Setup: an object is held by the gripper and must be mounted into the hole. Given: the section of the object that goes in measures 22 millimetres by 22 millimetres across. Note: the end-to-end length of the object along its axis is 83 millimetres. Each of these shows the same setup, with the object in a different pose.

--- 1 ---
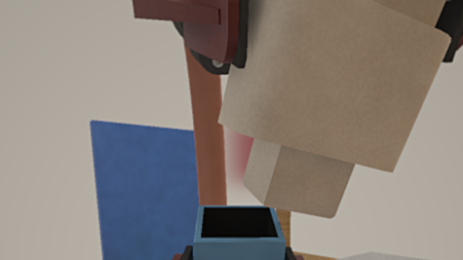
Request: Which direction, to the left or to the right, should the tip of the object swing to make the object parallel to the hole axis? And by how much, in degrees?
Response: 13° right
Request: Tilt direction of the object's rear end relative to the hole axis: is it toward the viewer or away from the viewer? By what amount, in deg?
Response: 9° away
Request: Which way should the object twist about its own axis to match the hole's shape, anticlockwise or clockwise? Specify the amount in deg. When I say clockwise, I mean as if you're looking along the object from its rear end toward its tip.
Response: 11° clockwise

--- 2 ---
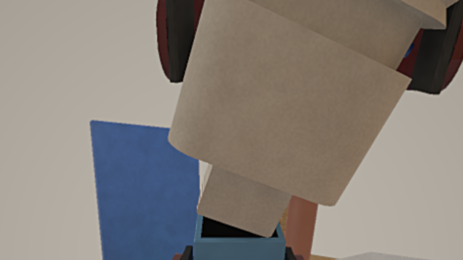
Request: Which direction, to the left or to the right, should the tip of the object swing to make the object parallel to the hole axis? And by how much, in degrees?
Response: 20° right
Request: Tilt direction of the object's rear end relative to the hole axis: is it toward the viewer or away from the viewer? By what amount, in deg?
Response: 3° toward
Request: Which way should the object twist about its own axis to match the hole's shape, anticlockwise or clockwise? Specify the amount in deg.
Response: 1° anticlockwise
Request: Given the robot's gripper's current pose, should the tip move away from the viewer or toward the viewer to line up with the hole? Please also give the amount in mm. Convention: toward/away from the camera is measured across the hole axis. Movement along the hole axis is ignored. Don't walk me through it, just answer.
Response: 1.9 mm away

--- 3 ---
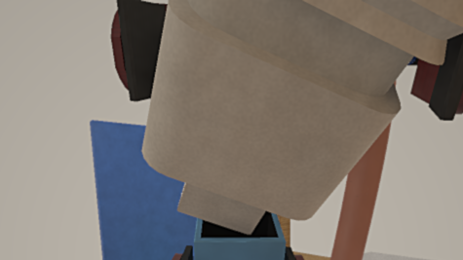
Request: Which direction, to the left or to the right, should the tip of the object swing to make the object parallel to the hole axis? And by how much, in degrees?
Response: 19° right
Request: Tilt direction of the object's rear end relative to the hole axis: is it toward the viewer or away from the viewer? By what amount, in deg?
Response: 24° toward
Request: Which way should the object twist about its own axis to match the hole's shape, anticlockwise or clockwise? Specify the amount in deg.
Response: 4° anticlockwise
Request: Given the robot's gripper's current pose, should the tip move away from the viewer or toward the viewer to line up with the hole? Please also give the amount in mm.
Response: 0.2 mm toward

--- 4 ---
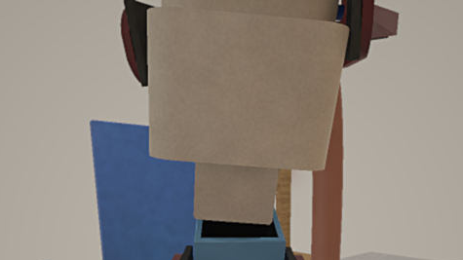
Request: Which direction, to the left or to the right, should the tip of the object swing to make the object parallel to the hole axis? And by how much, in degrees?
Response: 4° right
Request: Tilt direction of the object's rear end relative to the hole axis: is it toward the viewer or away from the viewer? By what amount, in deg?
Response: 8° away
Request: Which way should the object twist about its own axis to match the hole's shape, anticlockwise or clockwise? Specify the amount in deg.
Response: 2° anticlockwise
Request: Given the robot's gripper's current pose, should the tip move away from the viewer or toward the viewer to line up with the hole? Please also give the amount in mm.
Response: 0.2 mm away

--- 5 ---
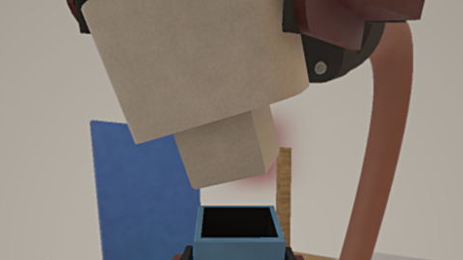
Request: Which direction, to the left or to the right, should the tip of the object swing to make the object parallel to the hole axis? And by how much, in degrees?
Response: 17° left
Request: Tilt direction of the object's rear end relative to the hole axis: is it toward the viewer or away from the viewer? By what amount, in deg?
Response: 5° away
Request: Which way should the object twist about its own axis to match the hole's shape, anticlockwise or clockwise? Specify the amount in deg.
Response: 18° anticlockwise
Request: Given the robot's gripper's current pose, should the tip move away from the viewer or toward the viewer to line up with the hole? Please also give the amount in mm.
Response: 2.8 mm toward
